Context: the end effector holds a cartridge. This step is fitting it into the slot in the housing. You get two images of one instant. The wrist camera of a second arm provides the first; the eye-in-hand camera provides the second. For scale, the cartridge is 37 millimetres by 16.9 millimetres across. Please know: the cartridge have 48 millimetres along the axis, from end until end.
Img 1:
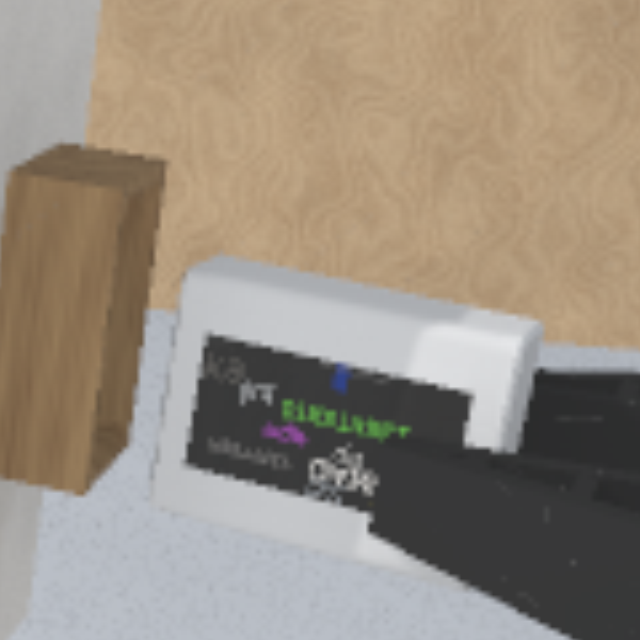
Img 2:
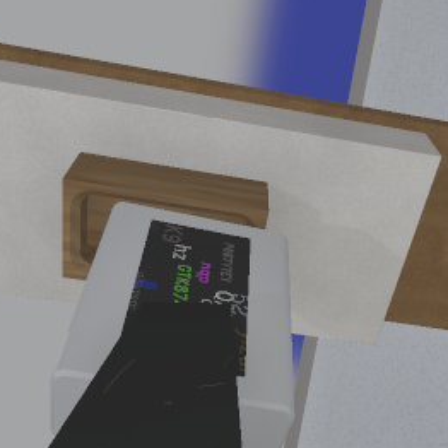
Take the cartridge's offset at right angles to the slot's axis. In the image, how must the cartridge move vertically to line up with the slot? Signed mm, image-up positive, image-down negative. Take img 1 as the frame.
+6.2 mm

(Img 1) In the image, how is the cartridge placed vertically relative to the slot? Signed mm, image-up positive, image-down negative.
-6.2 mm

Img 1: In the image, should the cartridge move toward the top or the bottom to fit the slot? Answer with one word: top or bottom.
top

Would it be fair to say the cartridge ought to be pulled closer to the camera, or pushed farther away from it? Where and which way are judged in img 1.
pulled

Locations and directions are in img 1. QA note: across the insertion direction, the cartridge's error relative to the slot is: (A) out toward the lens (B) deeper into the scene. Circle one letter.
B

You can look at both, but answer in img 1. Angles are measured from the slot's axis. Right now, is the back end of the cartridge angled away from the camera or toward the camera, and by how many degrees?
Toward the camera, 6 degrees

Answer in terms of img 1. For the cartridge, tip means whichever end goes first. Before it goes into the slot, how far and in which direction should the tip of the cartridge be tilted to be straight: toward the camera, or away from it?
6° toward the camera

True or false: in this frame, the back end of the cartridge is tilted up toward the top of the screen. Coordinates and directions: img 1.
False
